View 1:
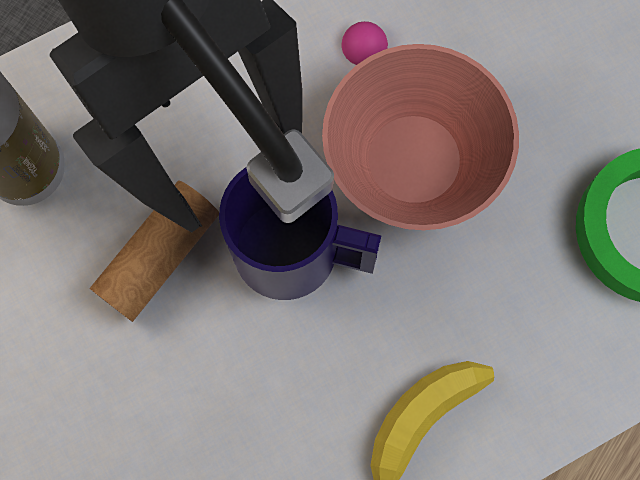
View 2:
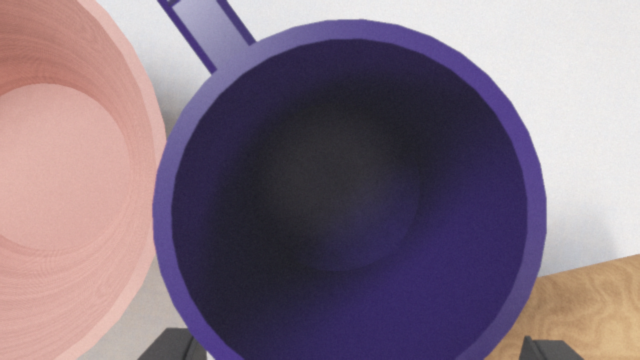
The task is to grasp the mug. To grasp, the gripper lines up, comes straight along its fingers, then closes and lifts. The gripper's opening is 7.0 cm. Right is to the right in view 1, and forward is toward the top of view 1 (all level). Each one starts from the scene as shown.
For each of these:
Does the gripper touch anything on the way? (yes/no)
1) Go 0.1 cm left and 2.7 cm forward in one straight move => no
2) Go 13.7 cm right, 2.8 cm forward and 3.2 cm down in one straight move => yes
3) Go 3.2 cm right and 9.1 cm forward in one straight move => no
